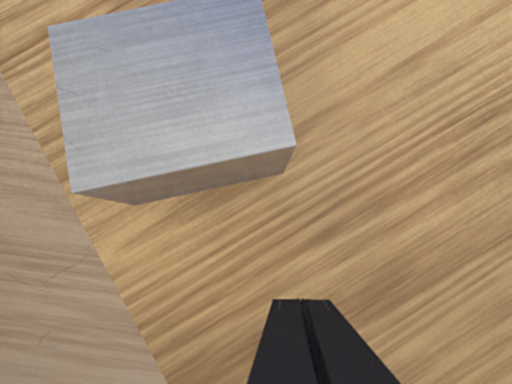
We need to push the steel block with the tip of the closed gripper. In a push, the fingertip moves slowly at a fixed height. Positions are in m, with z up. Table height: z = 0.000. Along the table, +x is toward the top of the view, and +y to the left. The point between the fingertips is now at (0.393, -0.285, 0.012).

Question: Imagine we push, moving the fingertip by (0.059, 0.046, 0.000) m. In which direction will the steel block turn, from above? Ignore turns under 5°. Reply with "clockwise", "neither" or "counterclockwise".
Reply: clockwise

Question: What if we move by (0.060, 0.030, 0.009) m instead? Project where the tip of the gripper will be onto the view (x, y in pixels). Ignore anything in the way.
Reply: (216, 132)

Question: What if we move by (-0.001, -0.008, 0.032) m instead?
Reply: (350, 338)
